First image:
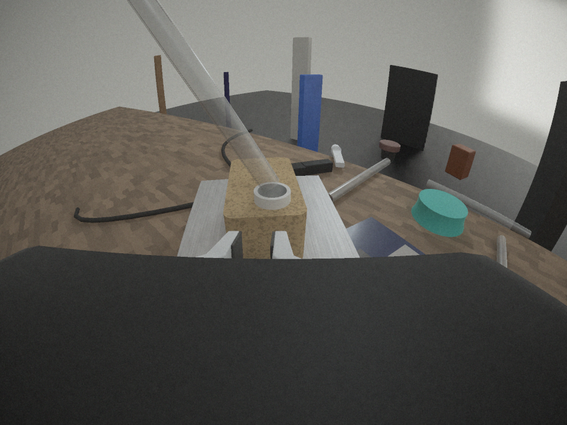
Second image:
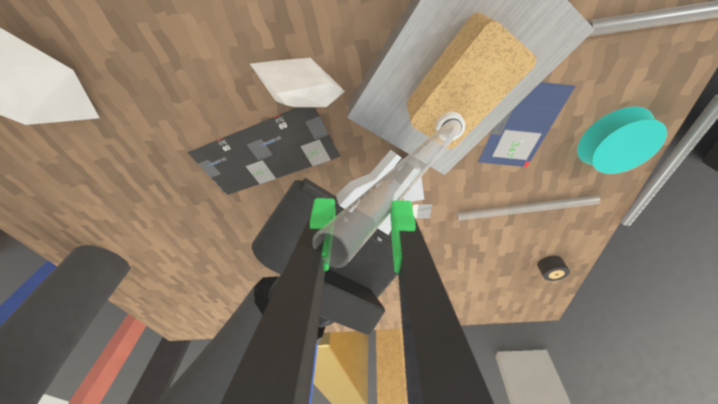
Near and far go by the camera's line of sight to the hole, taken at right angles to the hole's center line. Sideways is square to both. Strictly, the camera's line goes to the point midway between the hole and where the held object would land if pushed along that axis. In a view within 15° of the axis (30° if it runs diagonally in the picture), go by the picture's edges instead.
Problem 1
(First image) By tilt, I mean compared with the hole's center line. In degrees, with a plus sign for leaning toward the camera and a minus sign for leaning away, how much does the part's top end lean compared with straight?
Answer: +5°
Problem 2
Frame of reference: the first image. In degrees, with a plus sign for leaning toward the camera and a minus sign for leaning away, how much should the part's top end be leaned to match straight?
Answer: -5°
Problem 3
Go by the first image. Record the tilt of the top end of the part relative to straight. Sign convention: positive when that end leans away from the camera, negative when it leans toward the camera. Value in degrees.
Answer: -5°
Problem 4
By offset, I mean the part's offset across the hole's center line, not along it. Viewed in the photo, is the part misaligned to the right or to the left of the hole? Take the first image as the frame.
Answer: Left
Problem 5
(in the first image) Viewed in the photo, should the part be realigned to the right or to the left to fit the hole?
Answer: Right
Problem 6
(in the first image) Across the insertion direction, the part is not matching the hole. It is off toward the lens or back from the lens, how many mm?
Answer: Back from the lens, 1.7 mm.
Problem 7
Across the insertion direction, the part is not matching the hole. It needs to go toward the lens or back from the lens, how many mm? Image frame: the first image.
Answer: Toward the lens, 1.7 mm.
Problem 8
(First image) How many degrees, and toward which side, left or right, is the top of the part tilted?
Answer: 29 degrees, left
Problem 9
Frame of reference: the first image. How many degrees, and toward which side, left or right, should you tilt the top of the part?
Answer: 29 degrees, right
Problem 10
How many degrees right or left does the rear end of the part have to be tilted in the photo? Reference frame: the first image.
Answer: 29° right.
